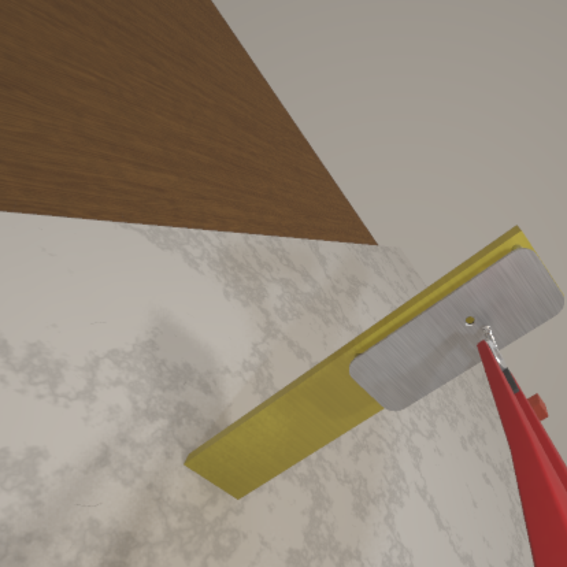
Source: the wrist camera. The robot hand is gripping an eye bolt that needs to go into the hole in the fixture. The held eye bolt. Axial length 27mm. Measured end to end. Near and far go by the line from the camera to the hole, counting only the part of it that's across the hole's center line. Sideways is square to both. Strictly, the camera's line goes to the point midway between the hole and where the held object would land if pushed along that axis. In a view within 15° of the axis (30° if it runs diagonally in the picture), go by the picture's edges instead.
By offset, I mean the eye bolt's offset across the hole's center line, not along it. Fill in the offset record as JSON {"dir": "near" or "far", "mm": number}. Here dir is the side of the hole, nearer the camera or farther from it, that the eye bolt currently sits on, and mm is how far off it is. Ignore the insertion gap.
{"dir": "far", "mm": 5}
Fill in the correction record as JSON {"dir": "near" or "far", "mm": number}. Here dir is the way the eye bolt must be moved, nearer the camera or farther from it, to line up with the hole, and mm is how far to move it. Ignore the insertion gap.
{"dir": "near", "mm": 5}
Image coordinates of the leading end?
(486, 329)
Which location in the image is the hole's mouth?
(470, 321)
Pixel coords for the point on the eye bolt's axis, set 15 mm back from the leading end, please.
(492, 347)
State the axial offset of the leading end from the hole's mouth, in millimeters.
3
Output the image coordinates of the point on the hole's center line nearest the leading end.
(471, 324)
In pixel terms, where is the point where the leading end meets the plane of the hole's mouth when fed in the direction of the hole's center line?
(485, 325)
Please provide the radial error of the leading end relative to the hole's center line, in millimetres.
8
